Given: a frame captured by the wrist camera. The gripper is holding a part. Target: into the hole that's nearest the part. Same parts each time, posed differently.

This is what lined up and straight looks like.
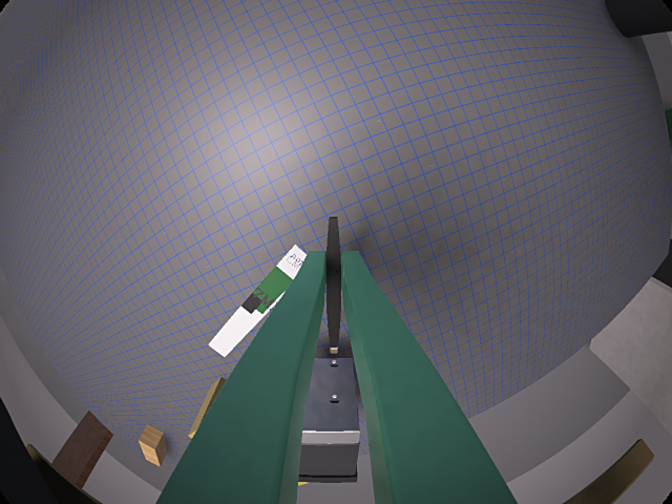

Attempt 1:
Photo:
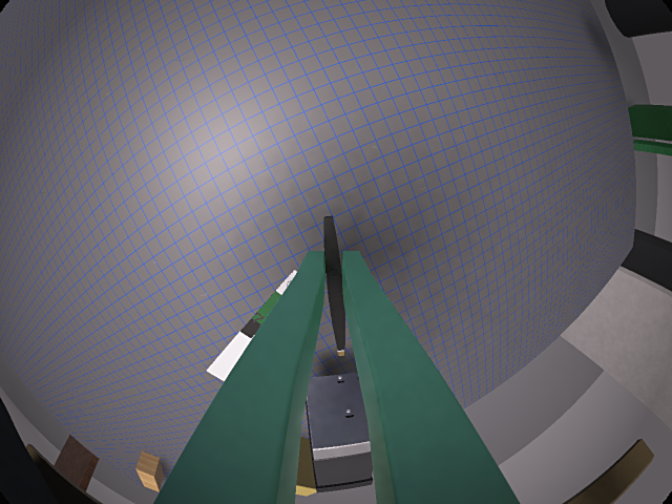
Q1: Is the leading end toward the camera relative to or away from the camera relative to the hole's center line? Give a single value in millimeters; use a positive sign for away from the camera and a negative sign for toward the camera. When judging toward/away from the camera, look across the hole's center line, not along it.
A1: -3.4
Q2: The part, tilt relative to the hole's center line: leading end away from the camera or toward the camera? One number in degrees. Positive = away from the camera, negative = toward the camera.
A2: -3
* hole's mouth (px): (340, 381)
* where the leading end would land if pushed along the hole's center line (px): (341, 385)
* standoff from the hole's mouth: 25.1 mm
